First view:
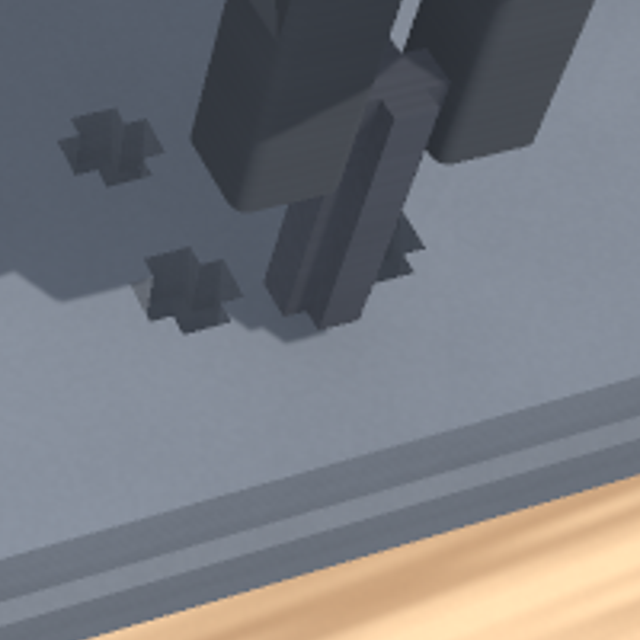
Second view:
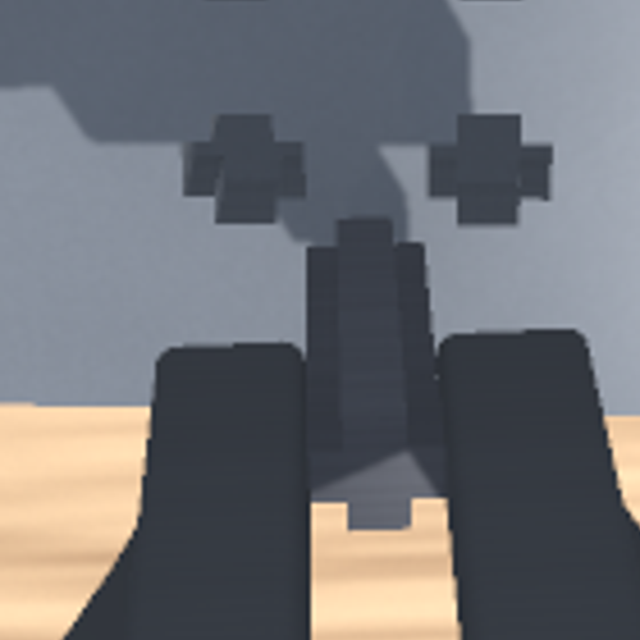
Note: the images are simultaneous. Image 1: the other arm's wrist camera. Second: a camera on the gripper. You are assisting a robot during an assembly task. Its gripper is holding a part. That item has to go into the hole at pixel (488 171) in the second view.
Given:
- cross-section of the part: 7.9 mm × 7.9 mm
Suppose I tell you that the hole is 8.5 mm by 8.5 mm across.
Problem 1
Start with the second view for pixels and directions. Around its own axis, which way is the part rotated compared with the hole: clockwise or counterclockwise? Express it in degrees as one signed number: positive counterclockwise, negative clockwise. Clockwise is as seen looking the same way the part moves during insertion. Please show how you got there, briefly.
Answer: Across its tip, its midline runs from (308, 271) to (424, 265)
Matched to the hole, that would run from (308, 270) to (424, 267)
So it's rolled about 2° counterclockwise
Answer: 2

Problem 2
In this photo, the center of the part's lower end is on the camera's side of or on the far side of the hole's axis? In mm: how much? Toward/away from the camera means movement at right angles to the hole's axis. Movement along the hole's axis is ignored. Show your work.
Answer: The second view: tip at (366, 268), hole at (488, 171)
The first view: tip at (316, 289), hole at (369, 241)
Let g be the gap along the axis, d the offset away from the second view's camera, and s the offset to the right in the second view
s ≈ -8.0 mm
In the second view it looks 6.4 mm out along the axis: 0.45 g + 0.89 d + 0.06 s = 6.4
In the first view it looks -4.8 mm out along the axis: 0.66 g - 0.61 d + 0.44 s = -4.8
Solving: g = 3.5 mm, d = 5.9 mm
Answer: 5.9 mm to the far side

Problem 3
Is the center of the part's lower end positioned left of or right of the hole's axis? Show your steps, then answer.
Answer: Tip at (366, 268), hole at (488, 171)
Gap along the axis ≈ 3.6 mm
Pushed straight in, it lands at (368, 243)
Its miss has a component of 117.5 px left
Scale that way ≈ 14.63 px/mm
Offset = 117.5 / 14.63 = 8.0 mm
Answer: left

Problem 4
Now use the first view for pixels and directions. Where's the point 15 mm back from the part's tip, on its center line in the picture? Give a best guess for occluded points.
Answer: (361, 162)

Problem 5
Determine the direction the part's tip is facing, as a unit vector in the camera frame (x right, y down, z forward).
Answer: [-0.09, 0.62, 0.78]

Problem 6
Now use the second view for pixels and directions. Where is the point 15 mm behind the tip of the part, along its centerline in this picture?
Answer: (372, 388)

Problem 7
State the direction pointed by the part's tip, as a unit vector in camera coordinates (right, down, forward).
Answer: [0.02, -0.45, 0.89]

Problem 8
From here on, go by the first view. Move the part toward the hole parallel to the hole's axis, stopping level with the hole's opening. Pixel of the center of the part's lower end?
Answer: (309, 316)

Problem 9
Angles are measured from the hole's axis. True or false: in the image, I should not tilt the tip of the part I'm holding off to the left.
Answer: True

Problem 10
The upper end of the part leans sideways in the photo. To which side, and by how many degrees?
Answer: Right, 3°

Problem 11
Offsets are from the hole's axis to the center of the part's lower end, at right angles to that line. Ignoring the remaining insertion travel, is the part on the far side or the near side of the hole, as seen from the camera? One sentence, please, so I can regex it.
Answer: It is on the near side.

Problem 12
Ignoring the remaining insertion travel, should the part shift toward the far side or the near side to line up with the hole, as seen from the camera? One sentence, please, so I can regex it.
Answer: It should shift toward the far side.
